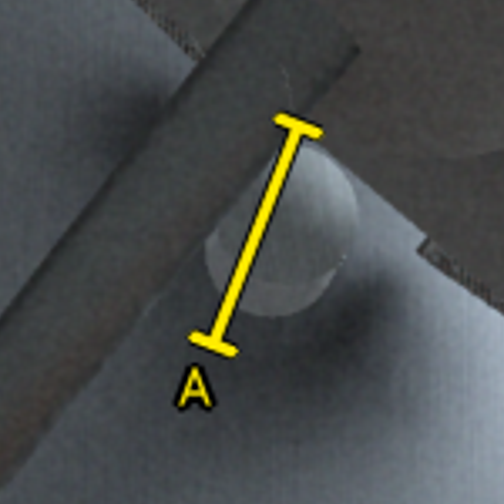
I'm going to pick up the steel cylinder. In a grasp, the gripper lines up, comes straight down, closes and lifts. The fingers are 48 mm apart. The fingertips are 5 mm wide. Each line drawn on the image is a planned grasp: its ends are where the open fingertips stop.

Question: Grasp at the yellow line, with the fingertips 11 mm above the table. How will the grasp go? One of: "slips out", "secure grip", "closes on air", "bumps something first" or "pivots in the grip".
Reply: secure grip
